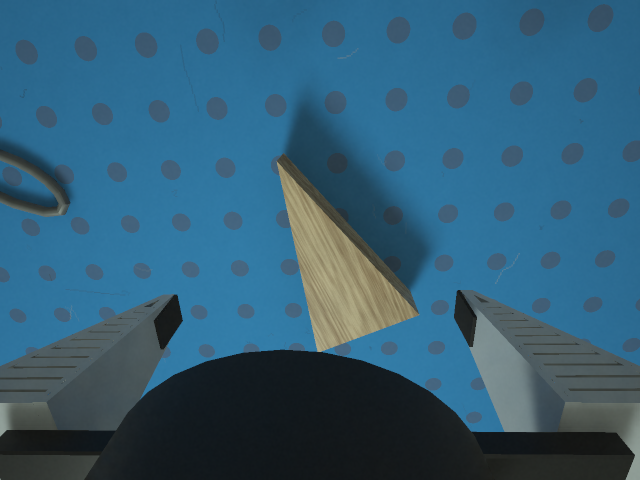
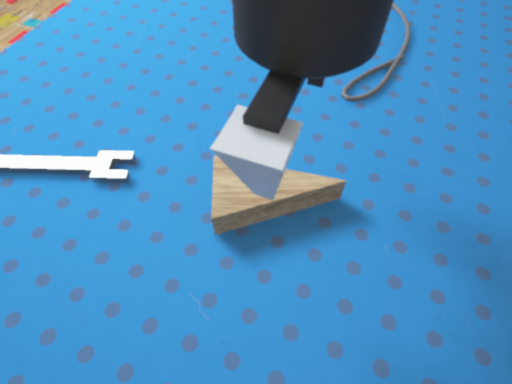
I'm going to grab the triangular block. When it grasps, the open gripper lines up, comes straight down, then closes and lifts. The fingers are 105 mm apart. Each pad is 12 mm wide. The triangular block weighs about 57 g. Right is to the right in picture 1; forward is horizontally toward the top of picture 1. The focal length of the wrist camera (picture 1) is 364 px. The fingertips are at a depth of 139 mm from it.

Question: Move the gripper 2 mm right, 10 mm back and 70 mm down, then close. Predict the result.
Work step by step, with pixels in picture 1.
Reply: Open fingertips: (233, 256) and (417, 253)
Their height above the table: 15 mm
Way in: clear.
The fingers overlap it by 11 mm from their tips.
Width at the pads: 43 mm
Once gripped, the pads press on it about 15° from head-on.
Weight: about 57 g
Center of mass: (340, 272), 12 mm horizontally from the middle of where it's gripped
The pads can hold that.
Answer: It's held firmly, and lifts cleanly.

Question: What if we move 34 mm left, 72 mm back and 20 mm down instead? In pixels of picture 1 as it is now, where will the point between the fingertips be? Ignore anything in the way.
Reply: (250, 405)

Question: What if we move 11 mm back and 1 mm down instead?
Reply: (315, 329)

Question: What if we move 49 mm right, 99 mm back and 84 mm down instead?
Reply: (392, 364)

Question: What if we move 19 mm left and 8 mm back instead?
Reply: (268, 323)
